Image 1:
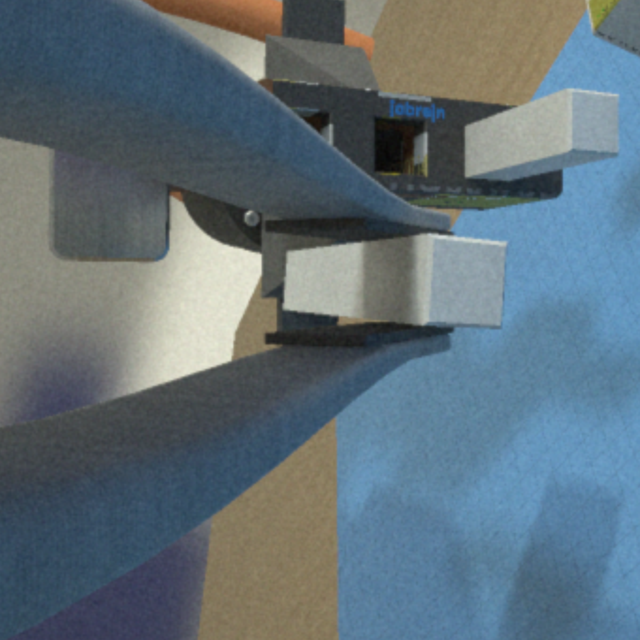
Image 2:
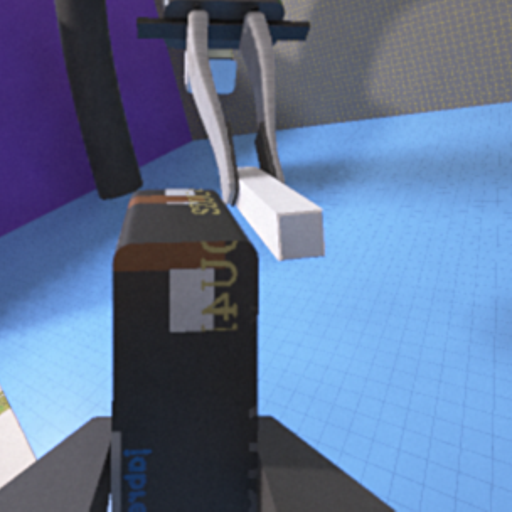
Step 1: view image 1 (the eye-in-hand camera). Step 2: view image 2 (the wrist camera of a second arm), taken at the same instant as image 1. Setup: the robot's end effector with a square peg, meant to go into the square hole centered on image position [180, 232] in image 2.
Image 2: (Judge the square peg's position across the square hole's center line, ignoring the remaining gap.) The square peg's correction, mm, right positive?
-33.4 mm

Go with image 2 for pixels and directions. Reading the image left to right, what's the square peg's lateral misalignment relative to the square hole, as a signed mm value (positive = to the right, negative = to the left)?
+33.4 mm

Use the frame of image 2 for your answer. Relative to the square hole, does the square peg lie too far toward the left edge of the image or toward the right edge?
It lies too far toward the right edge.

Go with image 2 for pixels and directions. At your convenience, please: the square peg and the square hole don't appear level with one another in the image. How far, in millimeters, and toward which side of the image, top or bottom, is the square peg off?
Toward the bottom, 2.1 mm
